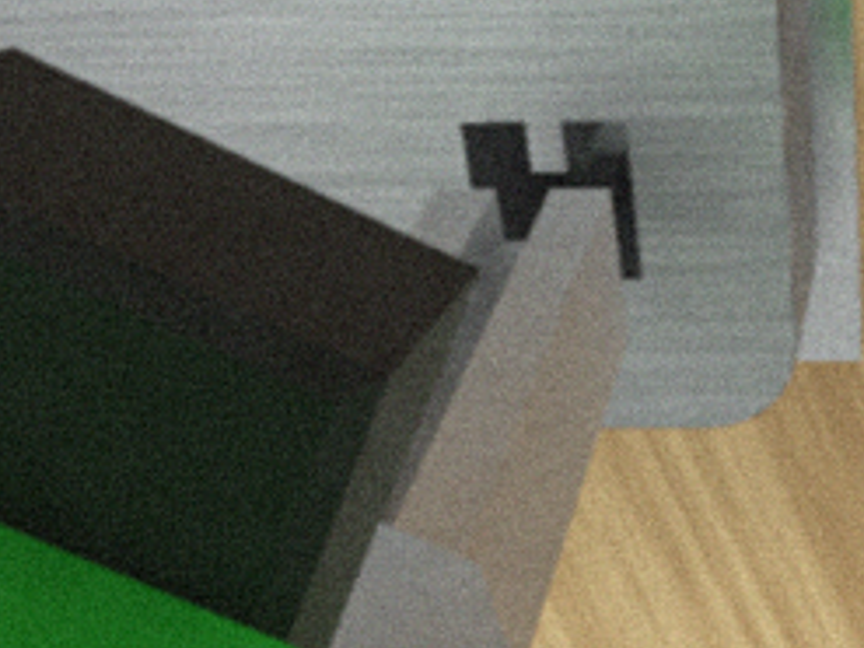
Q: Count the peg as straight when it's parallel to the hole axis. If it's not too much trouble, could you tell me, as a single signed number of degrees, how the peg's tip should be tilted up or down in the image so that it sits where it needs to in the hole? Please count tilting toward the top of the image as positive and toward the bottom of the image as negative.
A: -8°

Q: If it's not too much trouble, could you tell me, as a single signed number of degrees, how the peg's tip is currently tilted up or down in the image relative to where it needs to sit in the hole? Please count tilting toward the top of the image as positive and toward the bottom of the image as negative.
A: +8°

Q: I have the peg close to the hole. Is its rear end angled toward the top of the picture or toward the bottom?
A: Bottom

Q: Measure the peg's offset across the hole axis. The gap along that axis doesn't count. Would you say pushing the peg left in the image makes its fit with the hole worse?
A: No

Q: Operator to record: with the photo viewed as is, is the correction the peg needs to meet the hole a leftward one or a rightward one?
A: Leftward
